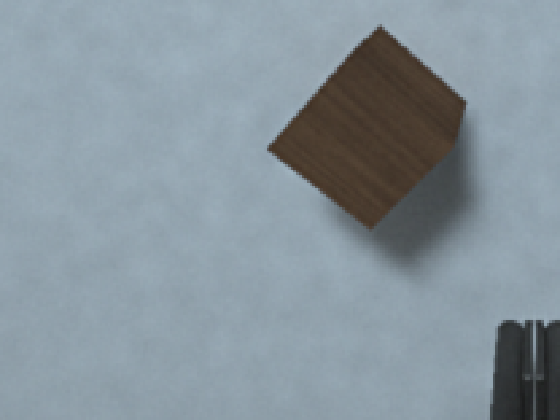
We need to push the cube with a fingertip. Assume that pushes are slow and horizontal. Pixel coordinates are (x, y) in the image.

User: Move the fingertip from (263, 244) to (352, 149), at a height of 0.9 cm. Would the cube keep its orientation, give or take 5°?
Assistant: Yes.
